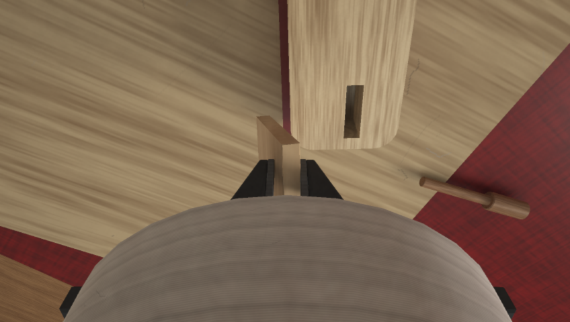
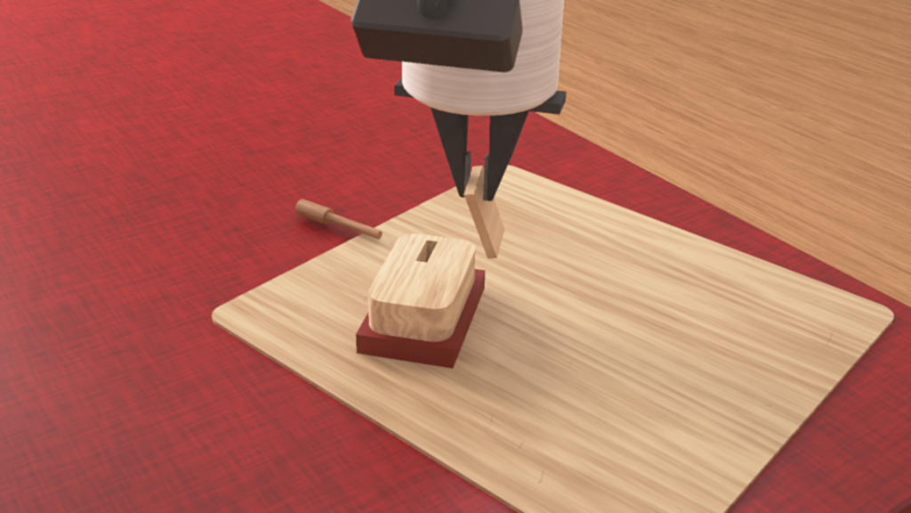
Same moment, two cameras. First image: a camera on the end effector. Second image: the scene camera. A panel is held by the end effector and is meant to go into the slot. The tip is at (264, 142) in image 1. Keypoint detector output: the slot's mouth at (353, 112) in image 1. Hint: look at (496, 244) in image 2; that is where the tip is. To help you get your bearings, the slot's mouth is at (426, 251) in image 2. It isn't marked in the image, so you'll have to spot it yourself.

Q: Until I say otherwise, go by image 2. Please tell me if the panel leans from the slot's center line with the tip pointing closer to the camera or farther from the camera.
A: Farther
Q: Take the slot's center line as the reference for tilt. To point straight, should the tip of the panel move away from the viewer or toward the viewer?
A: toward
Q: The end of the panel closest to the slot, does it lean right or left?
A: It leans right.
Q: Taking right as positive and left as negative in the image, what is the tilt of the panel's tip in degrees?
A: 17°
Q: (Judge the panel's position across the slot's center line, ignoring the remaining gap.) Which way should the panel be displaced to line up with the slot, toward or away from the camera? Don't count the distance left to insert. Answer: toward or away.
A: toward
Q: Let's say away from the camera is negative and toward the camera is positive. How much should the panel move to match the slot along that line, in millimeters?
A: +2.8 mm
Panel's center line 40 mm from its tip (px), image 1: (285, 171)
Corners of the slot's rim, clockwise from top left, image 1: (346, 85), (364, 85), (359, 138), (343, 138)
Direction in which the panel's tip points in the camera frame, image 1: [-0.23, -0.28, 0.93]
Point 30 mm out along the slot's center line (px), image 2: (426, 203)
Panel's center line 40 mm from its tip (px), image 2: (477, 191)
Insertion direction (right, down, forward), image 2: [-0.02, 0.86, 0.51]
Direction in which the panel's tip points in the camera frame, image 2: [0.28, 0.70, 0.66]
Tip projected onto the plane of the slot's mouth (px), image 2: (496, 250)
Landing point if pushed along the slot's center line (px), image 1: (264, 138)
